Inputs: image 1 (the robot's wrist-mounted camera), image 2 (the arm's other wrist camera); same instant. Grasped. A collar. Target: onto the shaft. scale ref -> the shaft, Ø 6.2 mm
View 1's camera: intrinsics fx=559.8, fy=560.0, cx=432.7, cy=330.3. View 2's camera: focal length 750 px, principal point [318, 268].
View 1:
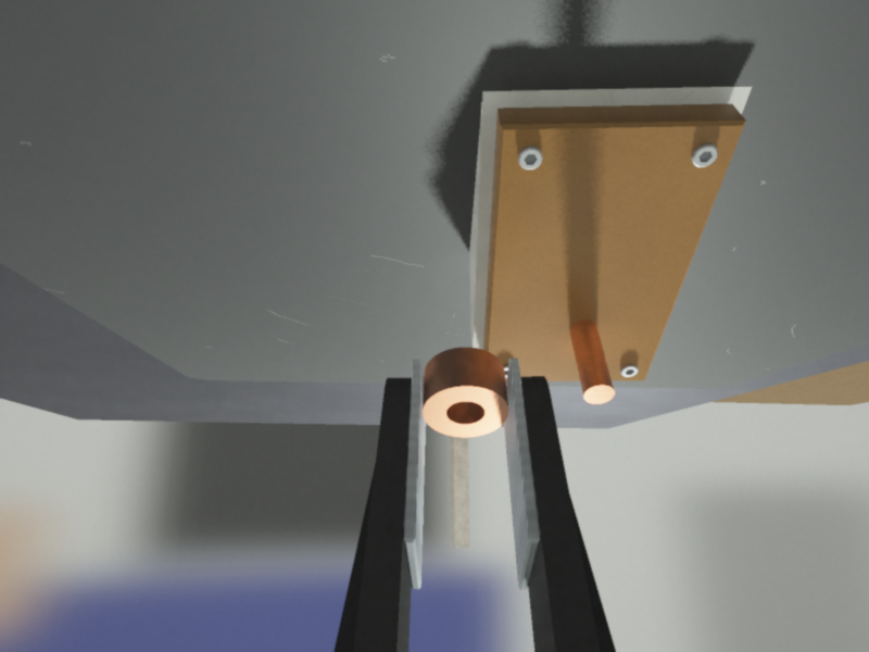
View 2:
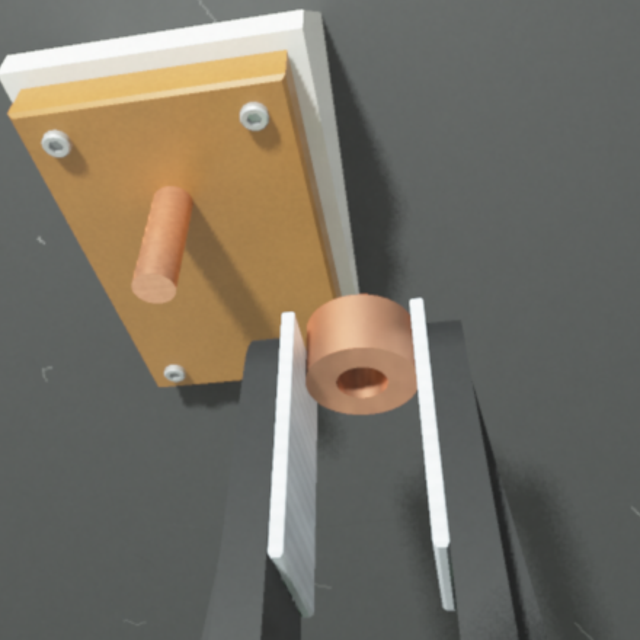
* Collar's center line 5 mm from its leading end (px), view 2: [361, 357]
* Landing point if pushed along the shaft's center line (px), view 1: [464, 362]
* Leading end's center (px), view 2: [360, 329]
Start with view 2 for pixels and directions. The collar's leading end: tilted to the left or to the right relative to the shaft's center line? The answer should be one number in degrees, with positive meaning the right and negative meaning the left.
0
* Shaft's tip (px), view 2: [153, 288]
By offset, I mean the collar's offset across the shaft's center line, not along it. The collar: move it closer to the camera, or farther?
Closer
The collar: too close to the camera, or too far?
Too far
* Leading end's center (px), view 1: [464, 373]
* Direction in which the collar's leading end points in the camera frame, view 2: [0.01, -0.72, 0.70]
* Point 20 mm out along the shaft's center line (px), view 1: [620, 482]
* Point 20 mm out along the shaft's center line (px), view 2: [126, 408]
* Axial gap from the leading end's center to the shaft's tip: 2.6 mm
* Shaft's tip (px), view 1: [599, 394]
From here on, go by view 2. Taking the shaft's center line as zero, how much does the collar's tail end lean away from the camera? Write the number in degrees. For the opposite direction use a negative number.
0
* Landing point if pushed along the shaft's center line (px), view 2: [359, 315]
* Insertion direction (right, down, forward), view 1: [0.01, -0.72, 0.70]
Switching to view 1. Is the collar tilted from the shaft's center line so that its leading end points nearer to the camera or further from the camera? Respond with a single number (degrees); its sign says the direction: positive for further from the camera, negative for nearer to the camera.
0
